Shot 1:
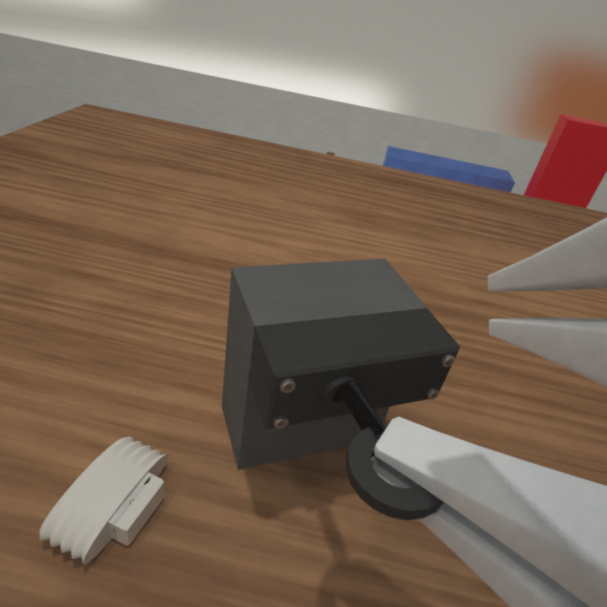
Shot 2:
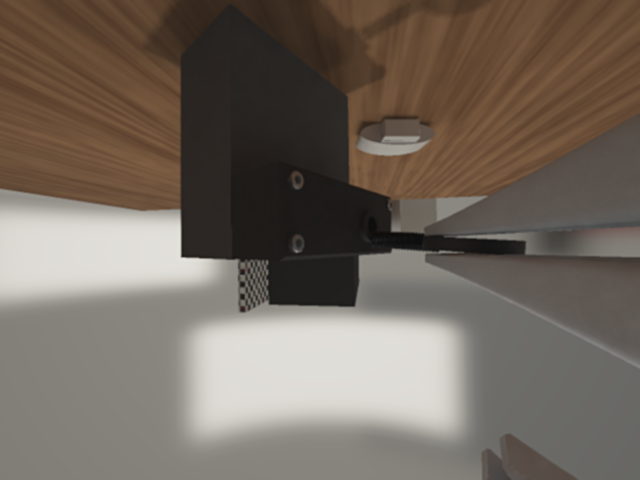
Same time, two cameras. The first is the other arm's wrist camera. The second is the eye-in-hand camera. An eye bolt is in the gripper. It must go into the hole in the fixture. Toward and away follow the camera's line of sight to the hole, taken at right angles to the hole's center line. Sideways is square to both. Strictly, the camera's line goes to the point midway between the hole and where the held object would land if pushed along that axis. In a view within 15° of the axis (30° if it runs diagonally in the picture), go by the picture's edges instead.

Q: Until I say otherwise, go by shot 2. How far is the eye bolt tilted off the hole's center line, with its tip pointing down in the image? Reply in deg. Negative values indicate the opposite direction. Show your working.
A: Tip at (374, 239)
50 mm back along its center line: (508, 247)
If it were straight, that would be at (508, 234)
The difference has a component of 12.3 px down in the image
At about 2.94 px/mm, that's 12.3 / 2.94 = 4.2 mm
Its rear end leans asin(4.2 / 50) = 5° that way, so its tip points up in the image
So: -5
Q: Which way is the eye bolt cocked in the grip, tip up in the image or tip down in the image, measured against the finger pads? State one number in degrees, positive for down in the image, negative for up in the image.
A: -5
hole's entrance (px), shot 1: (343, 395)
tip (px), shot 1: (347, 386)
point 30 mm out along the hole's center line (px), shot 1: (377, 460)
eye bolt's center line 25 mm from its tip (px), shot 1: (377, 436)
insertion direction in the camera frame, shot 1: [-0.33, -0.59, 0.74]
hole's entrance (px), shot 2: (372, 225)
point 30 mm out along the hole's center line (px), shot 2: (441, 220)
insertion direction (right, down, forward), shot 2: [-0.78, 0.03, 0.63]
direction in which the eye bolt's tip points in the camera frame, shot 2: [-0.78, -0.06, 0.62]
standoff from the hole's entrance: 1.0 mm
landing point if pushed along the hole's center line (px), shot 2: (372, 239)
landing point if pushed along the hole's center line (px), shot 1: (346, 384)
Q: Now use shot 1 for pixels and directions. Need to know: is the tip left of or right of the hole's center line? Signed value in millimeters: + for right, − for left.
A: +3.2
